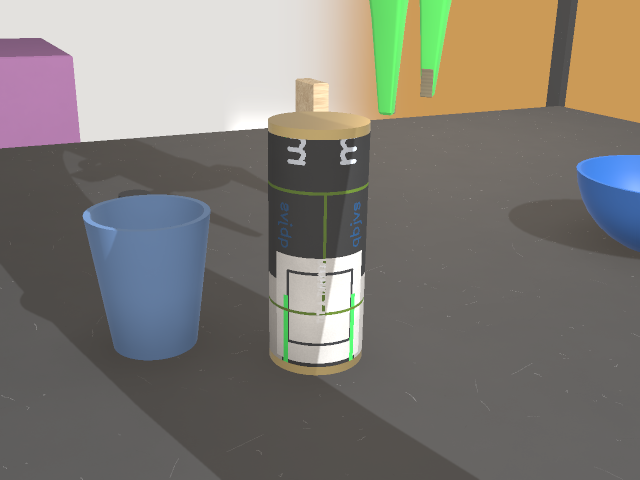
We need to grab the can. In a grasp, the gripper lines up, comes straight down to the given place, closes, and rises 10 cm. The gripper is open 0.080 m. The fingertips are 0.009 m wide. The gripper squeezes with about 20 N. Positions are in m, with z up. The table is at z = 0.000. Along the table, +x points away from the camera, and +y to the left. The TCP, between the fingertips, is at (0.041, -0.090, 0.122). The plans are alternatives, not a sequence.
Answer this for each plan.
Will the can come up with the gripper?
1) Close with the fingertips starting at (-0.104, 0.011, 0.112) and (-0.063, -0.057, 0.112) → Yes.
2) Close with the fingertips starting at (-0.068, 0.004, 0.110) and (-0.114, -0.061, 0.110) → Yes.
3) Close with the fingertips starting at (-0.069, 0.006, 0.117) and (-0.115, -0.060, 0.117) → Yes.
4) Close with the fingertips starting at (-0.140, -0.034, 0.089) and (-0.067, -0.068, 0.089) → No.
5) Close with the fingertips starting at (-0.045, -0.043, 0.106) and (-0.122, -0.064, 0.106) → No.
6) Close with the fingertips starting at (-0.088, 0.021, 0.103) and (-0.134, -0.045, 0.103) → No.
